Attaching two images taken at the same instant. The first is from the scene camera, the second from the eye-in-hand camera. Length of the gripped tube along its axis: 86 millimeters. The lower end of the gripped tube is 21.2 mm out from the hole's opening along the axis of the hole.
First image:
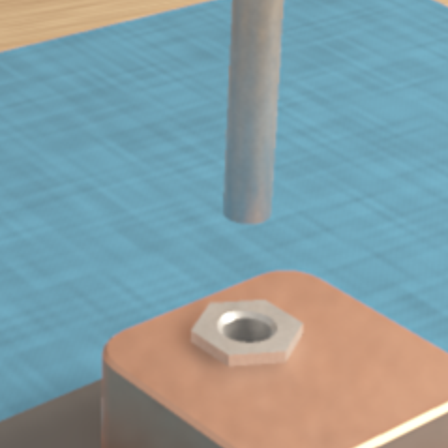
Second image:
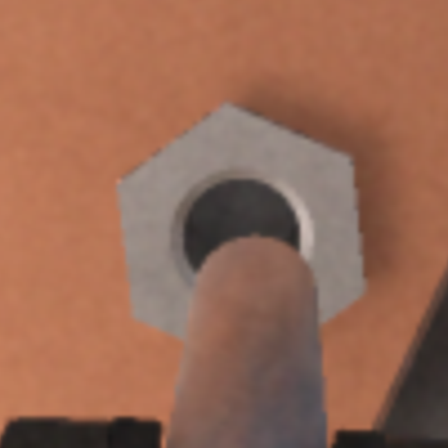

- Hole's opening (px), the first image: [247, 326]
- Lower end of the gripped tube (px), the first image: [246, 212]
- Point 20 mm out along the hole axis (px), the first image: [252, 221]
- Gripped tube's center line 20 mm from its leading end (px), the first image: [252, 100]
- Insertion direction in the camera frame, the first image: [-0.01, 0.88, 0.47]
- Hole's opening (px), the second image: [241, 239]
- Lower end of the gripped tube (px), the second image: [255, 298]
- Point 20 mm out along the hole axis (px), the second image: [236, 291]
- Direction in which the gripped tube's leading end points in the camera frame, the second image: [0.02, -0.27, 0.96]
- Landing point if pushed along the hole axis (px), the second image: [258, 242]
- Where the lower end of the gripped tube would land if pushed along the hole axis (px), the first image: [241, 324]
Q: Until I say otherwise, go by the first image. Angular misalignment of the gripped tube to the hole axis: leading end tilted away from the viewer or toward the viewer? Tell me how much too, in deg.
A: 0°
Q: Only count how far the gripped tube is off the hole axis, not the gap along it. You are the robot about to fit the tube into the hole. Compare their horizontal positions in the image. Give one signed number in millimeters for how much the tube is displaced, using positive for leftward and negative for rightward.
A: +1 mm
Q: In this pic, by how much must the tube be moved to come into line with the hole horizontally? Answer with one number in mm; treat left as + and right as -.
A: -1 mm
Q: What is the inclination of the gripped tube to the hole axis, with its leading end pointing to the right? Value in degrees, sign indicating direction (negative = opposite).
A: 0
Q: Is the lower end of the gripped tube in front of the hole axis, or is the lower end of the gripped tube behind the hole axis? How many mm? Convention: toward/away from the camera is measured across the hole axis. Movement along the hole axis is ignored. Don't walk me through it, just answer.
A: 1 mm behind
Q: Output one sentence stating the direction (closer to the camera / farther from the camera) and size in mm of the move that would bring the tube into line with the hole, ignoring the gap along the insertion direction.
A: Move it 1 mm closer to the camera.
